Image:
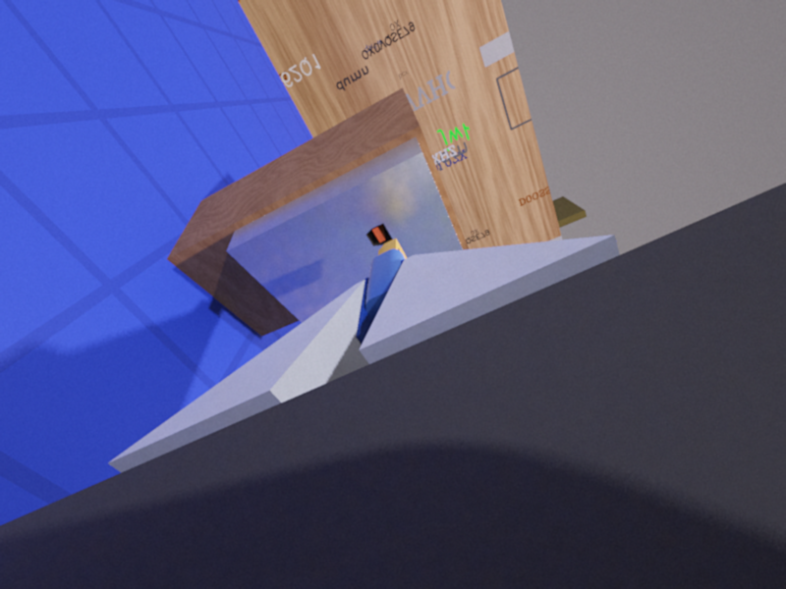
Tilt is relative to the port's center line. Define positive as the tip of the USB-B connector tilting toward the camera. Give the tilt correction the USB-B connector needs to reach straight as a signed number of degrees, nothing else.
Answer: 15
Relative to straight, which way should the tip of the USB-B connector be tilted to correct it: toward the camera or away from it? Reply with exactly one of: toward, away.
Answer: toward
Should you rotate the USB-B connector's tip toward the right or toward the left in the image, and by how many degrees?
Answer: Toward the left, 5°
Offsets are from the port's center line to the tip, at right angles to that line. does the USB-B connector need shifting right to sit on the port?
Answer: no
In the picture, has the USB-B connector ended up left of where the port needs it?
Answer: No
